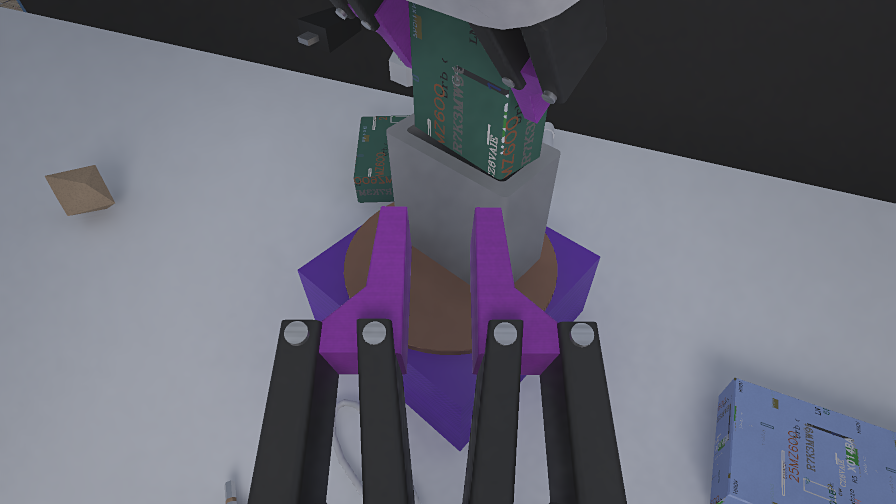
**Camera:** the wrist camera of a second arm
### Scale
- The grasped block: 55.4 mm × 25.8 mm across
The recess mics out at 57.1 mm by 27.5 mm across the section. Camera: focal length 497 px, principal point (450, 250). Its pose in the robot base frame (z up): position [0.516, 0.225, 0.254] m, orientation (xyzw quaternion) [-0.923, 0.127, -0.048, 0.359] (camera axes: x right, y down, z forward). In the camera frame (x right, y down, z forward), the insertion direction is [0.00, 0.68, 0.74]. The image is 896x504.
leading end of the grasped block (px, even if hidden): (475, 140)
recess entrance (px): (471, 141)
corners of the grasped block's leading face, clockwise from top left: (414, 125), (454, 107), (540, 156), (499, 180)
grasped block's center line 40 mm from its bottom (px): (479, 52)
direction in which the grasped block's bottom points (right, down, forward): [-0.01, 0.70, 0.71]
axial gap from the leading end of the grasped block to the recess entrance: 1.5 mm
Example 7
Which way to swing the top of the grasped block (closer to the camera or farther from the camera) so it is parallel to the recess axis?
closer
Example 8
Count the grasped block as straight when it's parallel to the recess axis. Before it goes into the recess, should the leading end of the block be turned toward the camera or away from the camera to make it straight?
away
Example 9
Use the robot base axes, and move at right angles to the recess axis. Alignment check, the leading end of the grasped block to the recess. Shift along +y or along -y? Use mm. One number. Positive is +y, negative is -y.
2.1
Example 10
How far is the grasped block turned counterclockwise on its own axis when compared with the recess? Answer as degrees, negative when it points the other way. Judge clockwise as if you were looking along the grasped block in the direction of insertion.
-6.1
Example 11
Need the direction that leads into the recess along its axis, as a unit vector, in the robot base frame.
[0.00, 0.00, -1.00]
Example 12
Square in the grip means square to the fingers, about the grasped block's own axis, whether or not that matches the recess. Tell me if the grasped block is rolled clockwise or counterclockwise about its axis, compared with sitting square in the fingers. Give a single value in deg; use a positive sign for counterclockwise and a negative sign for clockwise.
-6.1
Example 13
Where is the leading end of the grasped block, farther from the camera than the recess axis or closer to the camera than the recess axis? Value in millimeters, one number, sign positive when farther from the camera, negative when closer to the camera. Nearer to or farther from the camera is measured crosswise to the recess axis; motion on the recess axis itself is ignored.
-1.6
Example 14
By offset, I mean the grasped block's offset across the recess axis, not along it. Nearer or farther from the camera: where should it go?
farther
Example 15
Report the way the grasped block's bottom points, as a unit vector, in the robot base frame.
[-0.02, -0.03, -1.00]
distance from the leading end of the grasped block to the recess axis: 2.3 mm
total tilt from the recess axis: 1.9°
